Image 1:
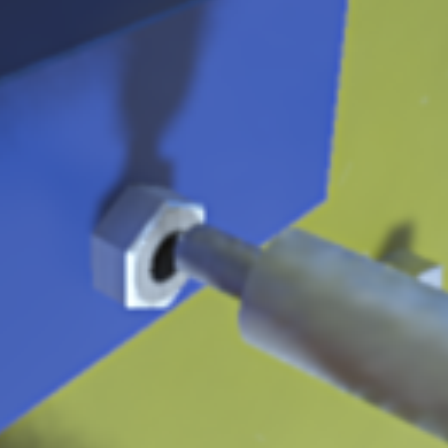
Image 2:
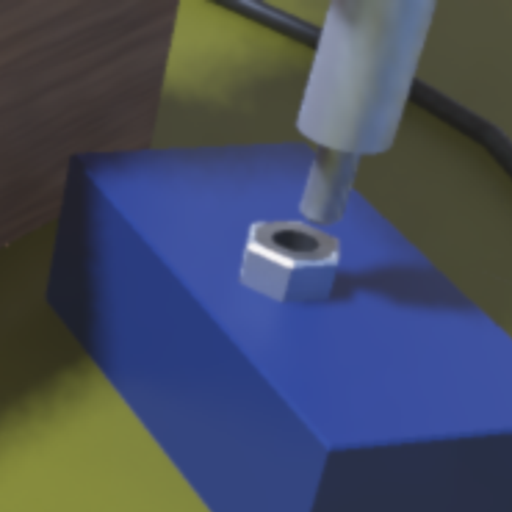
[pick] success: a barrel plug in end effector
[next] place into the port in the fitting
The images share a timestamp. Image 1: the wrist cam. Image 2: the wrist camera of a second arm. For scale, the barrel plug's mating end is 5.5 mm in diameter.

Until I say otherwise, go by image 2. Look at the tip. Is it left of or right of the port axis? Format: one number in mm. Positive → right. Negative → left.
2.2
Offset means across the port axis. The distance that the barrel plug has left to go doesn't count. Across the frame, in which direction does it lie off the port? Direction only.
right
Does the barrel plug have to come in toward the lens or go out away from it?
in
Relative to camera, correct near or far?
Near
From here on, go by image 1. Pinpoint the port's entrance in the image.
(169, 256)
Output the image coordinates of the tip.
(187, 244)
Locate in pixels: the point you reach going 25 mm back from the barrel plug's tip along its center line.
(404, 346)
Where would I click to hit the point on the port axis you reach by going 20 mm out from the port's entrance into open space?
(331, 339)
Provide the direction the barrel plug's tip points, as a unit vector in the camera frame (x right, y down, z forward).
[-0.82, -0.36, 0.45]
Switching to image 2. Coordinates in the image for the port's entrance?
(295, 241)
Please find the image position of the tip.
(319, 218)
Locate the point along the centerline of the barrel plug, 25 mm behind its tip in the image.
(379, 14)
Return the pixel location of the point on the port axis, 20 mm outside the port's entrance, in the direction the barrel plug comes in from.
(336, 82)
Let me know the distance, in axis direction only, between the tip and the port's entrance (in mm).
2.7 mm
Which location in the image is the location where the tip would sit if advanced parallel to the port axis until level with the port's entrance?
(313, 238)
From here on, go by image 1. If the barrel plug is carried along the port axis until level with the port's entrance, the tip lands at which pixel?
(166, 234)
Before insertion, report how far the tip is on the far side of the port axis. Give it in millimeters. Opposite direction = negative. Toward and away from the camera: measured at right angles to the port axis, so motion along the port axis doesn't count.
-2.3
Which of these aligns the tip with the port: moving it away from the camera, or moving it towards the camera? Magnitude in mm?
Away, 2.3 mm
